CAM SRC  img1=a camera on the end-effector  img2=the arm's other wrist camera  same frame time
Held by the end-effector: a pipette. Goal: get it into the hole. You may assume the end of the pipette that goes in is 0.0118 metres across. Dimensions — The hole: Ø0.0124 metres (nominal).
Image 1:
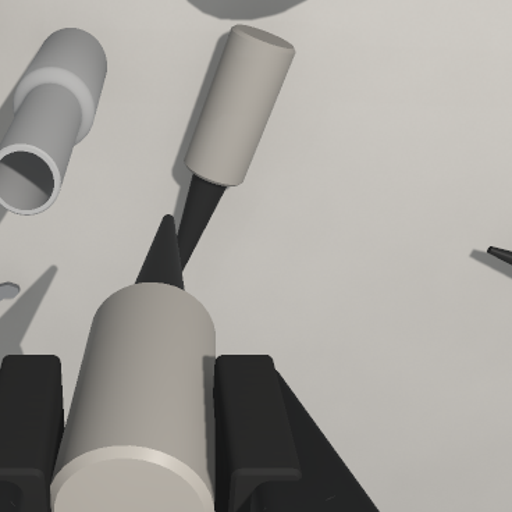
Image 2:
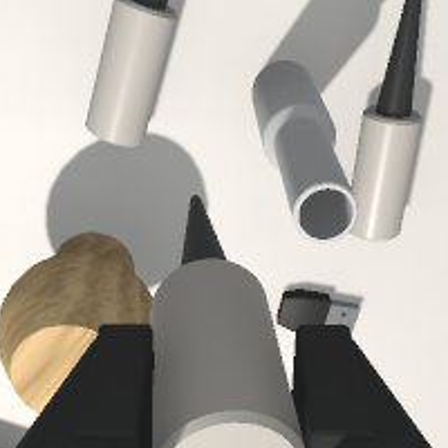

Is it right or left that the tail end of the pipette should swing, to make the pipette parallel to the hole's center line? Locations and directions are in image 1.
right
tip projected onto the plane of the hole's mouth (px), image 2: (195, 191)
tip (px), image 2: (195, 200)
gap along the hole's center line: 5.0 mm
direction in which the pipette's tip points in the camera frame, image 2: [-0.08, -0.56, 0.83]
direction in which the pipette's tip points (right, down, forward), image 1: [0.08, -0.56, 0.83]
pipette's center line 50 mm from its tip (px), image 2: (211, 319)
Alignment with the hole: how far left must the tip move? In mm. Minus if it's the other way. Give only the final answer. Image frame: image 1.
29.9
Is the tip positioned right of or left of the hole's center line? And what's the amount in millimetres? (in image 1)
right, 29.9 mm
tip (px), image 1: (168, 219)
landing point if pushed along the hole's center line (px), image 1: (168, 210)
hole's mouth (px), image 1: (23, 181)
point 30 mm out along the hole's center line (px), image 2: (347, 277)
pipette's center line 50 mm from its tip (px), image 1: (151, 348)
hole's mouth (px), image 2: (325, 214)
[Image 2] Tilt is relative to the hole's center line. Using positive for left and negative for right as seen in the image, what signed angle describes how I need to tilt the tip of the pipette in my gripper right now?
-3°
